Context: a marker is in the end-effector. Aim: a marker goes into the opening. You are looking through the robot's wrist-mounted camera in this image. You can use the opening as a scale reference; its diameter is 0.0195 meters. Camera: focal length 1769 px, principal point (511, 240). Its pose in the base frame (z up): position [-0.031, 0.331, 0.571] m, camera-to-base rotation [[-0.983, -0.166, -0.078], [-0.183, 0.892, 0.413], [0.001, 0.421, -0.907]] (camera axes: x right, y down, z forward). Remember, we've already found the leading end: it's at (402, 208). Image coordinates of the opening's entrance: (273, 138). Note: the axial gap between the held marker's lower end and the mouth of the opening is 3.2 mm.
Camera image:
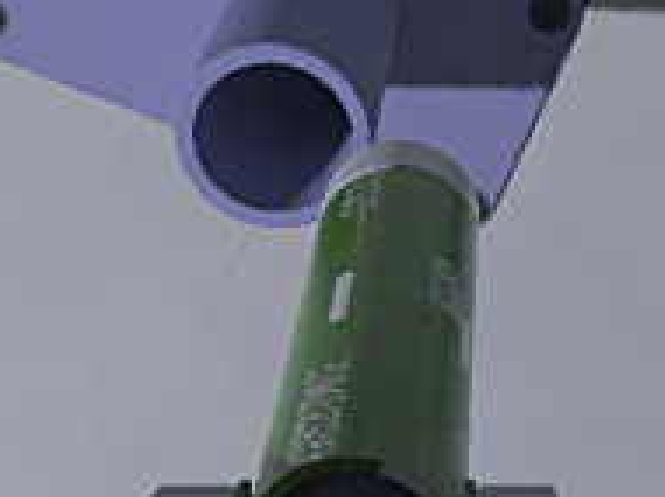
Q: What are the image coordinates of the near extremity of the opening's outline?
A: (289, 64)

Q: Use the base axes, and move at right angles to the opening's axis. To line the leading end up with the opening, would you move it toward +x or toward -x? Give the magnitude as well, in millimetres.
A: +x, 16.7 mm

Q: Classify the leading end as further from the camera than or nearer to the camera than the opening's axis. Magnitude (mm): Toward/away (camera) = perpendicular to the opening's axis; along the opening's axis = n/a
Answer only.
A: Further, 3.8 mm

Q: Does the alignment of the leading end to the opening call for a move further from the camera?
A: No

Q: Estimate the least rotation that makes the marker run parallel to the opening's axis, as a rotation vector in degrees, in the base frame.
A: [0, 0, 0]

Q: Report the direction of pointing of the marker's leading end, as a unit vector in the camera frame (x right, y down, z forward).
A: [0.00, -0.42, 0.91]

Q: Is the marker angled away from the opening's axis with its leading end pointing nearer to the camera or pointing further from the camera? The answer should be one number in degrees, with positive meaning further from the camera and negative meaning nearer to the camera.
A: 0

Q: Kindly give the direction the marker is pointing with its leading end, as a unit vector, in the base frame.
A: [0.00, 0.00, -1.00]

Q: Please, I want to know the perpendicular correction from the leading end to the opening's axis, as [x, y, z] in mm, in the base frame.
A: [16.7, -4.9, 0.0]

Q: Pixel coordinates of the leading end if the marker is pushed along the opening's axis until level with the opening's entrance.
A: (403, 198)
